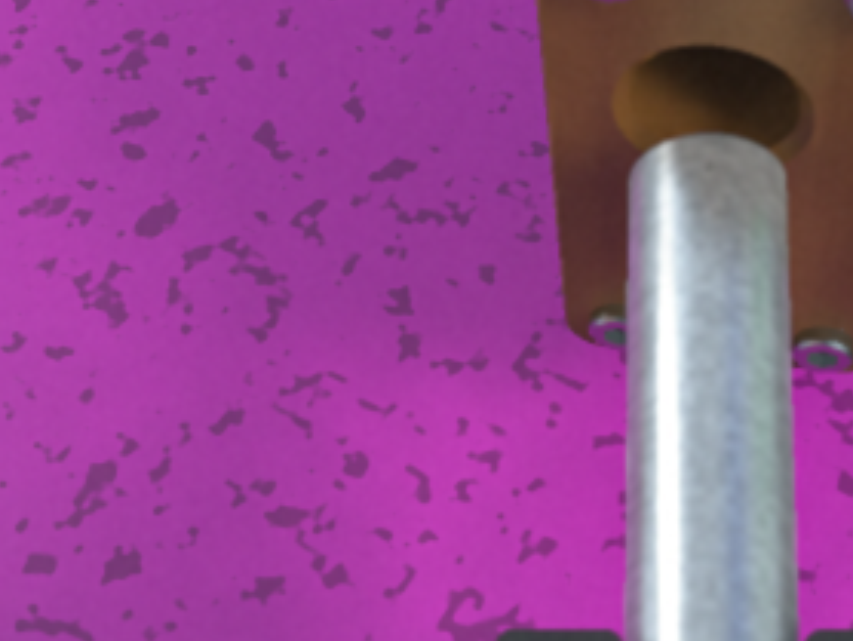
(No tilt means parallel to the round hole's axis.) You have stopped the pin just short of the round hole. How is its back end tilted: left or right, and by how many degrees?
Right, 7°
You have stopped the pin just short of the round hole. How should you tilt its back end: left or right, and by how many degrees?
Left, 7°
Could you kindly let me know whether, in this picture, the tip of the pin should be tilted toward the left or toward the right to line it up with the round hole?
The tip should be tilted toward the right.
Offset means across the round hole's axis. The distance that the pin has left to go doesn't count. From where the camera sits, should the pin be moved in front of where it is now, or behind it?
in front
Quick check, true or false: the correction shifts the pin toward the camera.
True
